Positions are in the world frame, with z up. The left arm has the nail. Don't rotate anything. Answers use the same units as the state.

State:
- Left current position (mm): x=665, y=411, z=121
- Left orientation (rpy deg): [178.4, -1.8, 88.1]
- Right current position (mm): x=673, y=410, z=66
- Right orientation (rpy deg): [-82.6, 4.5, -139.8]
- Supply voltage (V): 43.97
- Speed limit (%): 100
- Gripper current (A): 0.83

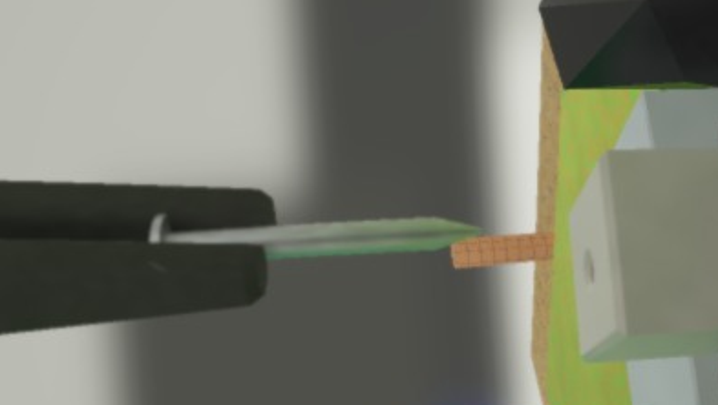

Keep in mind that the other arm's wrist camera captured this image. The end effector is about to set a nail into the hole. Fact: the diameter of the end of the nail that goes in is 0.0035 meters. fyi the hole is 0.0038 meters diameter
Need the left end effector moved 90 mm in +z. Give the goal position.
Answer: x=665, y=411, z=211
